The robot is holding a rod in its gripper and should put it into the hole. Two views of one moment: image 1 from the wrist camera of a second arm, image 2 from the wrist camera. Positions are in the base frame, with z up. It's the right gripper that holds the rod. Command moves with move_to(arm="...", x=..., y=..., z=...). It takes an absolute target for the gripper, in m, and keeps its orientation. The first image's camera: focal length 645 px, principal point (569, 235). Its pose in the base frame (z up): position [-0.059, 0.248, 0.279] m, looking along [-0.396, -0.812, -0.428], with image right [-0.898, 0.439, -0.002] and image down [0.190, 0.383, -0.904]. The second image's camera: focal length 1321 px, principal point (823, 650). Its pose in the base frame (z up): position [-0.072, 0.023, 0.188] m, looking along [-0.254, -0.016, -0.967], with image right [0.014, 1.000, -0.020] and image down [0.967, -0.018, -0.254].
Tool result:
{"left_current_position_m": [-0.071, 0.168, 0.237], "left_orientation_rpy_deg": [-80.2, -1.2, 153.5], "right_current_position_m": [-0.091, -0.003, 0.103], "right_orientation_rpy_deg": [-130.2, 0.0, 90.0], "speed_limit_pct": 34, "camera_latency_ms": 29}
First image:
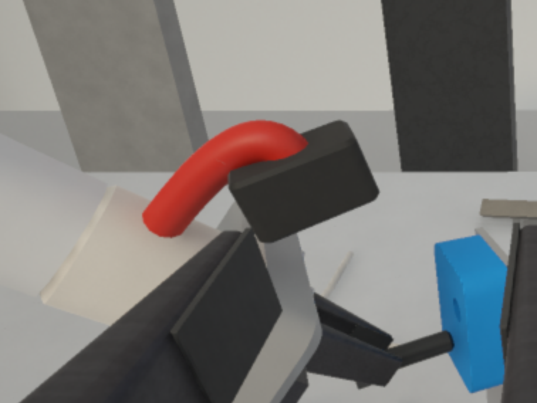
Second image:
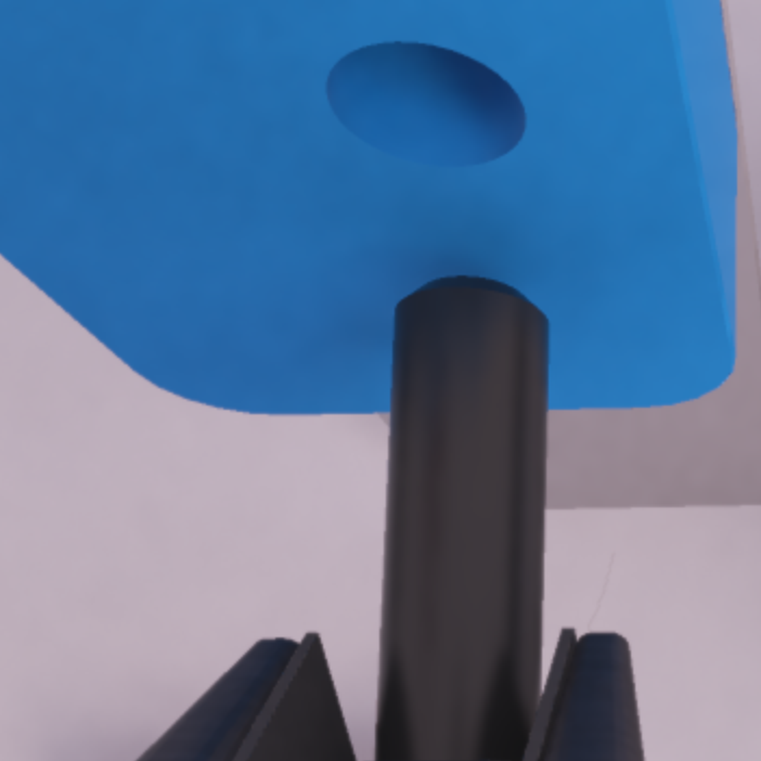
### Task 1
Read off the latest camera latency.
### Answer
29 ms
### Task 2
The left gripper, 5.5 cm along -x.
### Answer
move_to(arm="left", x=-0.126, y=0.168, z=0.237)
